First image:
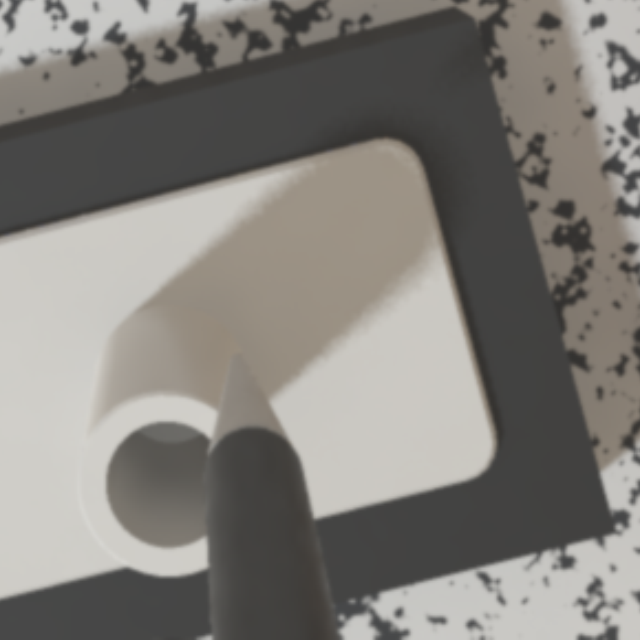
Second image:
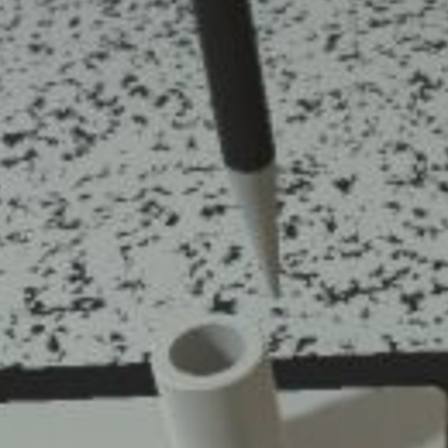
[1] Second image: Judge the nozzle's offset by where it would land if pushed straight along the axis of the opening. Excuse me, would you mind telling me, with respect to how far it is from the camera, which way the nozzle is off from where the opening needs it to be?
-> Too far from the camera
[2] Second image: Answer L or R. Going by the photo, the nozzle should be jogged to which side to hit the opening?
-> L
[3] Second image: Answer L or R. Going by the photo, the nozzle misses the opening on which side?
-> R
